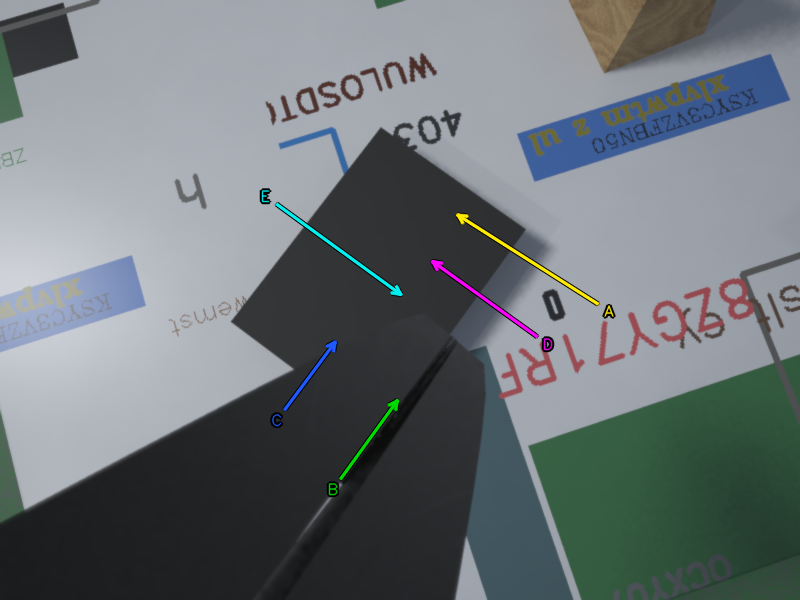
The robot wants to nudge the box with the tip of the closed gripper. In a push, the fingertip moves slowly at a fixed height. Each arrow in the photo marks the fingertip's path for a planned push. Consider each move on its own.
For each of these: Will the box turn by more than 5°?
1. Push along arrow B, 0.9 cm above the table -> Yes.
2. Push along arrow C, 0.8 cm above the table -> No.
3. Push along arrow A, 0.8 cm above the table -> Yes.
